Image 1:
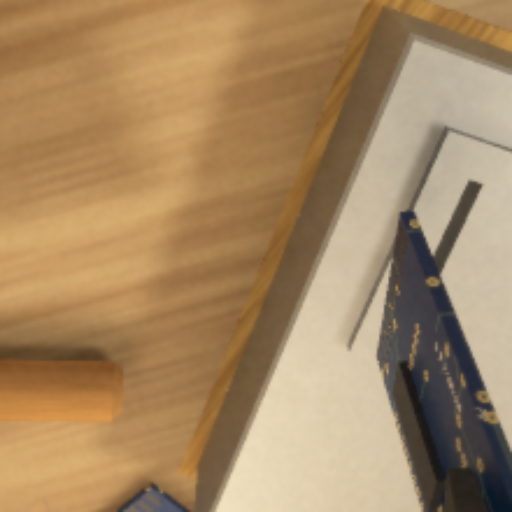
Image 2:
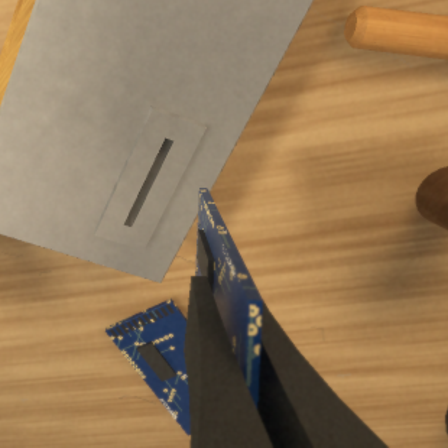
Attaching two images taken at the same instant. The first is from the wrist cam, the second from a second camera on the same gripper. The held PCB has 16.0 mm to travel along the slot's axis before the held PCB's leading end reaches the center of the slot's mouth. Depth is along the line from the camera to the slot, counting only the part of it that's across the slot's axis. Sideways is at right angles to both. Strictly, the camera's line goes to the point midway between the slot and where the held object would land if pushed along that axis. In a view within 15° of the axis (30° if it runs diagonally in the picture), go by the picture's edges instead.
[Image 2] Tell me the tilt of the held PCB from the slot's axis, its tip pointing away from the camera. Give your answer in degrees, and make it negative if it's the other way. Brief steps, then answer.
Tip at (200, 245)
30 mm back along its center line: (222, 316)
If it were straight, that would be at (238, 372)
The difference has a component of 48.4 px nearer to the camera
At about 4.97 px/mm, that's 48.4 / 4.97 = 9.7 mm
Its tail end leans asin(9.7 / 30) = 19° that way, so its tip points further from the camera
So: 19

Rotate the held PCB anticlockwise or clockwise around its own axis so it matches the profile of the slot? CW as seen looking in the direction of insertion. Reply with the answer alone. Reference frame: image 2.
Clockwise

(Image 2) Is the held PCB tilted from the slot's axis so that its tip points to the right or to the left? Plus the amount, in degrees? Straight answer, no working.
Right, 1°

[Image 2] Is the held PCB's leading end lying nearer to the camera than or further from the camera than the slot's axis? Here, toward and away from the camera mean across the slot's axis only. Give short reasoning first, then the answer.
Image 2: tip at (200, 245), slot at (147, 184)
Image 1: tip at (393, 287), slot at (438, 260)
Let g be the gap along the axis, d the offset away from image 2's camera, and s the offset to the right in image 2
s ≈ 7.7 mm
In image 2 it looks 13.7 mm out along the axis: 0.54 g + 0.84 d - 0.05 s = 13.7
In image 1 it looks 0.5 mm out along the axis: 0.48 g - 0.86 d - 0.19 s = 0.5
Solving: g = 15.9 mm, d = 6.6 mm
So: Further
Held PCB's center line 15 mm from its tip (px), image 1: (428, 390)
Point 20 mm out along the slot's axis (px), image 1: (477, 335)
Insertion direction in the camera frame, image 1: [-0.03, -0.35, 0.94]
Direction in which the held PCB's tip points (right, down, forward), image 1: [-0.12, -0.62, 0.77]
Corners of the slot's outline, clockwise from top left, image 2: (165, 138), (173, 141), (131, 227), (123, 224)
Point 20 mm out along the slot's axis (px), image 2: (158, 240)
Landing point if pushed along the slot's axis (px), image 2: (187, 201)
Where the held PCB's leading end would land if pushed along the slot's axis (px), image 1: (373, 232)

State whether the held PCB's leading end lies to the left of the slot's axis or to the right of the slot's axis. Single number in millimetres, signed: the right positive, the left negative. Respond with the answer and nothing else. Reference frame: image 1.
-6.5
